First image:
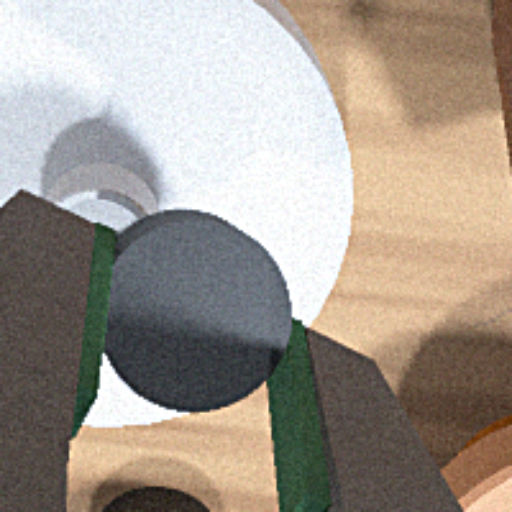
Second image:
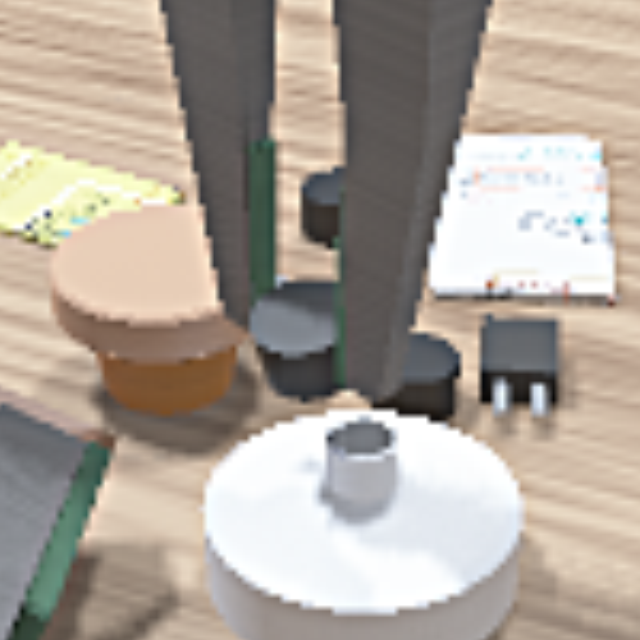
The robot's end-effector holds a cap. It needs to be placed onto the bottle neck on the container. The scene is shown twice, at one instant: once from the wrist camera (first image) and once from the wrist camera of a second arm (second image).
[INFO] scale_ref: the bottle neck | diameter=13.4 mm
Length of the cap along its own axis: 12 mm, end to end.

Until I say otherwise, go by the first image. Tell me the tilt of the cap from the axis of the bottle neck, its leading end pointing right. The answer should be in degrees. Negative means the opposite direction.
-5
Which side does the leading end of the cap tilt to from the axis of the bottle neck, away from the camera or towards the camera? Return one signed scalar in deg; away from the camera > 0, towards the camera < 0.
14
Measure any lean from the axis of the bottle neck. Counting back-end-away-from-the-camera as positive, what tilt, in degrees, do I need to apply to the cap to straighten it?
14 degrees
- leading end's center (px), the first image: (181, 299)
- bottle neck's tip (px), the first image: (97, 246)
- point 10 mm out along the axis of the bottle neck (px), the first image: (93, 280)
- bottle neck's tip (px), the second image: (363, 437)
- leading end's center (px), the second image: (315, 363)
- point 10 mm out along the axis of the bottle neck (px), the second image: (364, 392)
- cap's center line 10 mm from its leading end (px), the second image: (305, 323)
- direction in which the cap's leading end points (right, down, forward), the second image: [0.16, 0.60, 0.78]
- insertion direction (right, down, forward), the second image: [-0.02, 0.76, 0.66]
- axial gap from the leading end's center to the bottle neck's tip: 13.6 mm
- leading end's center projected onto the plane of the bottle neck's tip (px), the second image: (316, 426)
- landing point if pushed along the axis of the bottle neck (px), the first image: (181, 252)
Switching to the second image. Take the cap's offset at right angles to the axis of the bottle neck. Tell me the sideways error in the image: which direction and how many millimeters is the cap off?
Left, 8.6 mm
